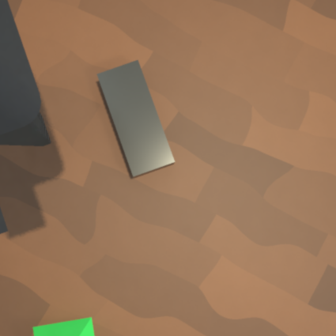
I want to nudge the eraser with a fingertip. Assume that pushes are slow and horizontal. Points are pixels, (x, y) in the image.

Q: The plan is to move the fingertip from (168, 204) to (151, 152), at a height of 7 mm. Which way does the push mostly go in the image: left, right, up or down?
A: up

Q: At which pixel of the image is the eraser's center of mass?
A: (136, 120)

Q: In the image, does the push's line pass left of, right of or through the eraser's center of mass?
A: Through it

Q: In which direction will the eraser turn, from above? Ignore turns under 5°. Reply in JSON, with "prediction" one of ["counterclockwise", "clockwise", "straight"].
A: {"prediction": "straight"}
